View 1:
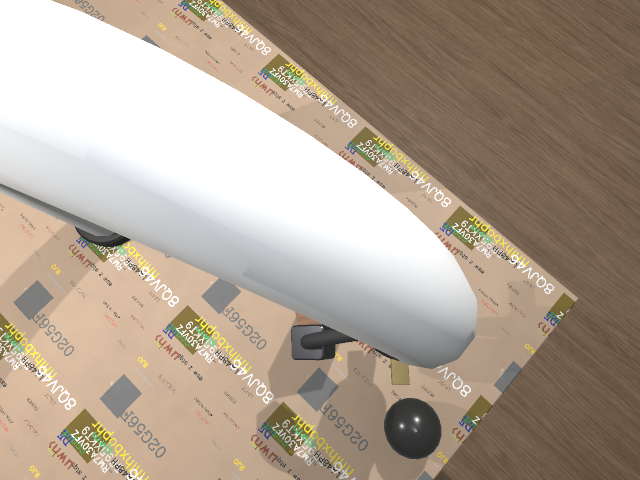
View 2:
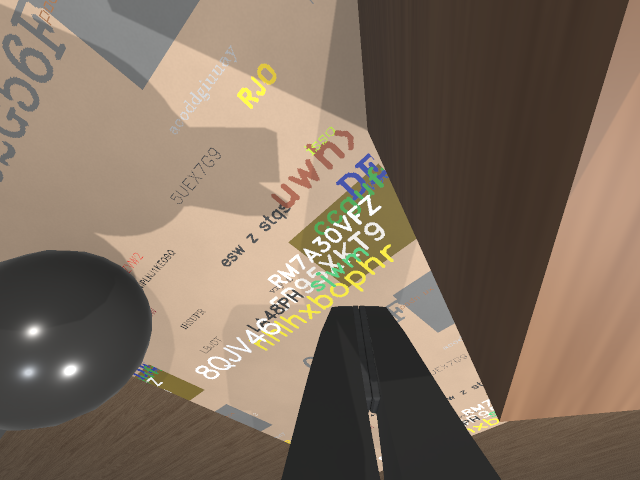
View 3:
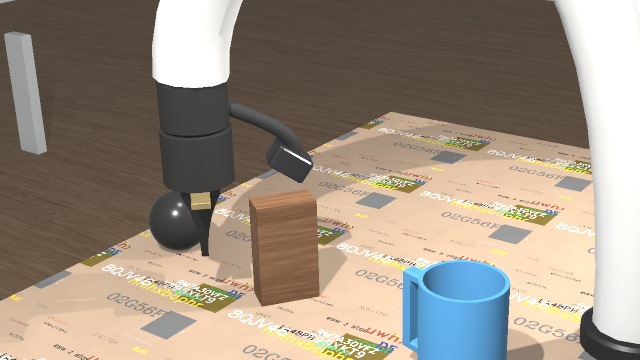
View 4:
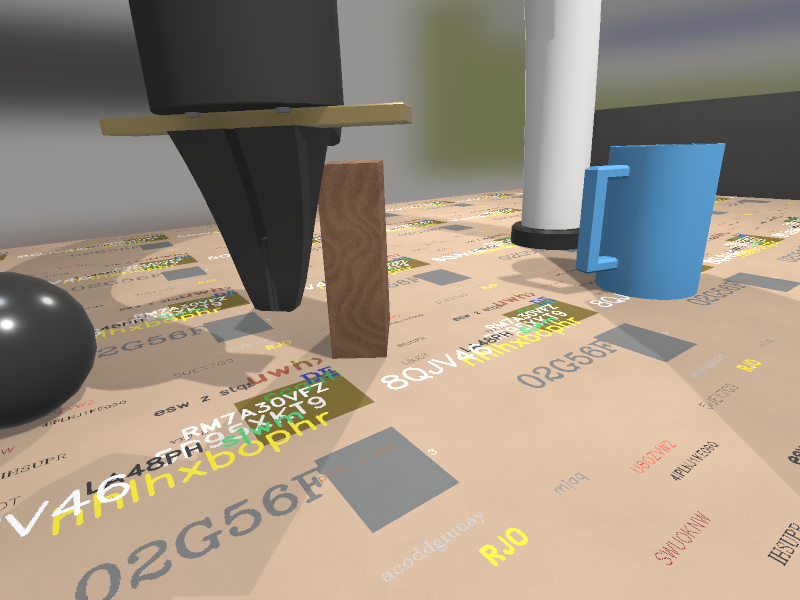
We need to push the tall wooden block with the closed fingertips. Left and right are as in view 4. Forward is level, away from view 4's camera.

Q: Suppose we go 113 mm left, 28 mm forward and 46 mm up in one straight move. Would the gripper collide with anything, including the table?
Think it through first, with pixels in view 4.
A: Path of the gripper's tip: (278, 309) to (34, 199)
Height above the table: 45 mm to 92 mm
Nothing is in the way.
Answer: No
